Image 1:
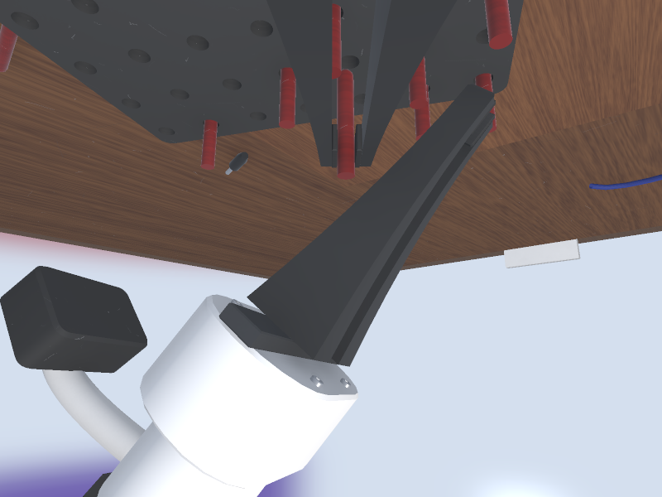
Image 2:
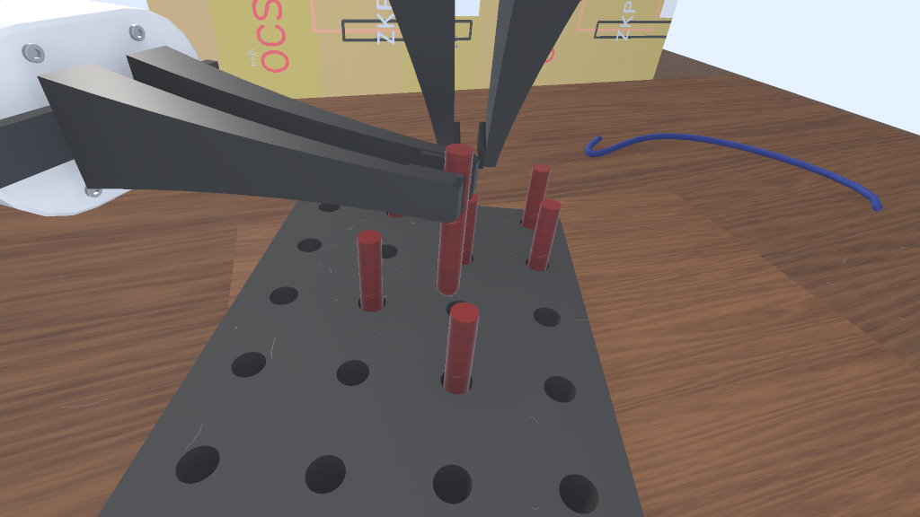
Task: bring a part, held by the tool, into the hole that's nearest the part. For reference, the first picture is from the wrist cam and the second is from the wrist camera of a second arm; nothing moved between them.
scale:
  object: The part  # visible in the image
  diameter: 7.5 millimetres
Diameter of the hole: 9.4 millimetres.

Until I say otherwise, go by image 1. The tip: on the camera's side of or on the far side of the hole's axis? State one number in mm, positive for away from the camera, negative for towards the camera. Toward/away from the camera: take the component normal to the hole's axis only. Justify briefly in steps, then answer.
Image 1: tip at (345, 70), hole at (349, 62)
Image 2: tip at (447, 293), hole at (459, 309)
Let g be the gap along the axis, d the offset away from image 1's camera, and s the offset to the right in image 1
s ≈ -2.0 mm
In image 1 it looks 3.5 mm out along the axis: 0.79 g + 0.61 d = 3.5
In image 2 it looks -4.7 mm across the axis (right is positive): 0.98 d + 0.19 s = -4.7
Solving: g = 7.8 mm, d = -4.4 mm
Answer: -4.4
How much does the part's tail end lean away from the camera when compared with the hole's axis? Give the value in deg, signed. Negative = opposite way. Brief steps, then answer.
If it were straight, the part would be seen about 53° from end-on
It's seen about 53° from end-on
Its tail end leans 53 - 53 = 0°
Answer: 0
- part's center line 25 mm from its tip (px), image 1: (345, 121)
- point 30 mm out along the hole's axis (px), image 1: (350, 120)
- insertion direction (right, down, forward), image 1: [0.00, -0.97, 0.25]
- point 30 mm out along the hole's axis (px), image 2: (467, 237)
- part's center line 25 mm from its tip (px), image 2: (452, 229)
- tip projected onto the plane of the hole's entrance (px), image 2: (445, 310)
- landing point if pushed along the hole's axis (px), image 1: (344, 55)
